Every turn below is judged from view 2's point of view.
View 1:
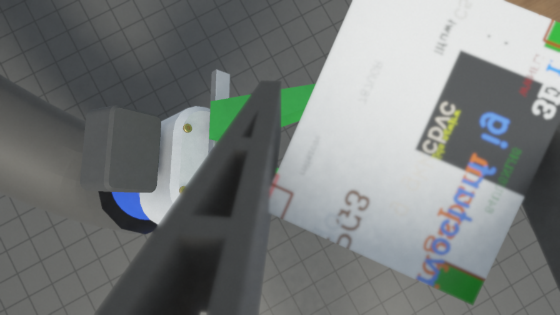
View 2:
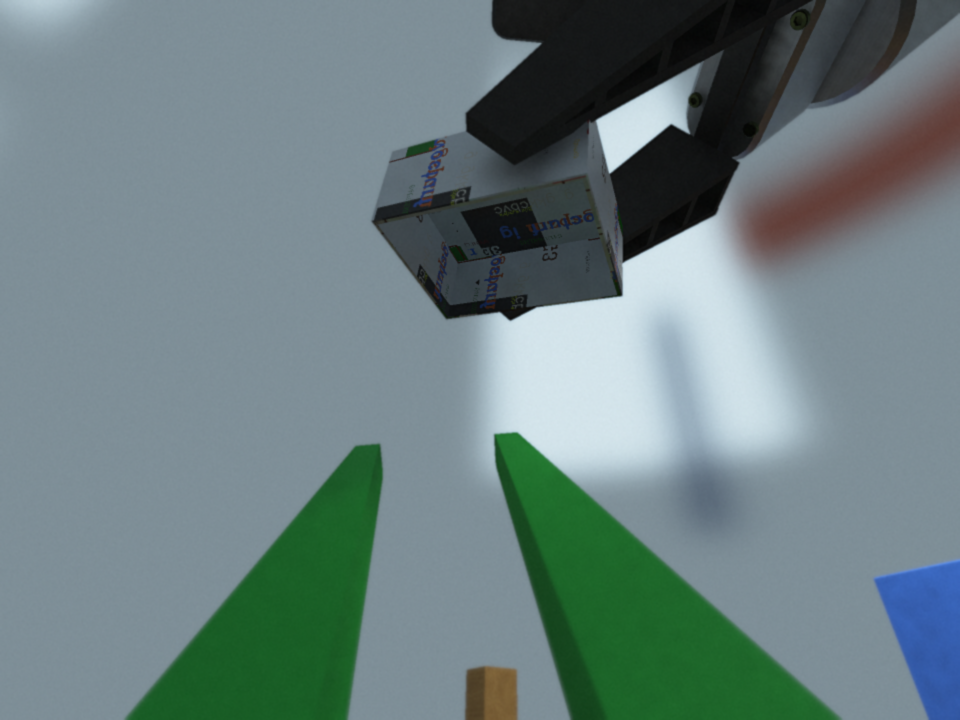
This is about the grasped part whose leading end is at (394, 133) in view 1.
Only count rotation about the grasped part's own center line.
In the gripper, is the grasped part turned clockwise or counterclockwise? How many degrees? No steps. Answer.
20° counterclockwise
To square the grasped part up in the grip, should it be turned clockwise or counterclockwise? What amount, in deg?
20° clockwise
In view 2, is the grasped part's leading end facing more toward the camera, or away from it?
Toward
